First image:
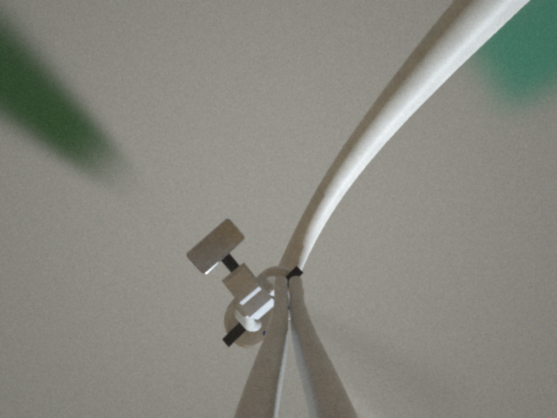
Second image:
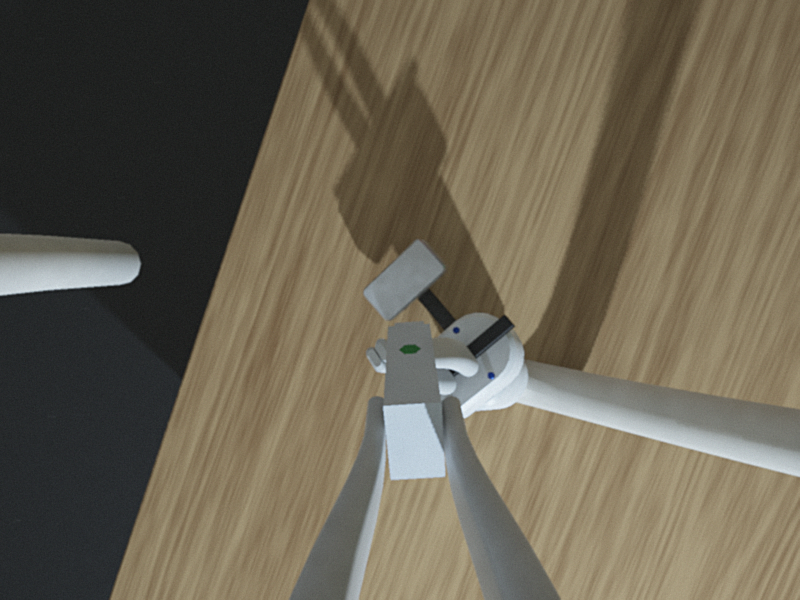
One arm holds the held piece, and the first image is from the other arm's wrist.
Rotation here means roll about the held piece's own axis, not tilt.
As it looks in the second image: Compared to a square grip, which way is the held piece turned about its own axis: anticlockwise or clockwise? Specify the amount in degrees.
4° anticlockwise
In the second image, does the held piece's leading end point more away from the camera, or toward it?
Away
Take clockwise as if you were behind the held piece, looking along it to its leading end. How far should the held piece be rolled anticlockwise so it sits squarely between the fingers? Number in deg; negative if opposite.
-4
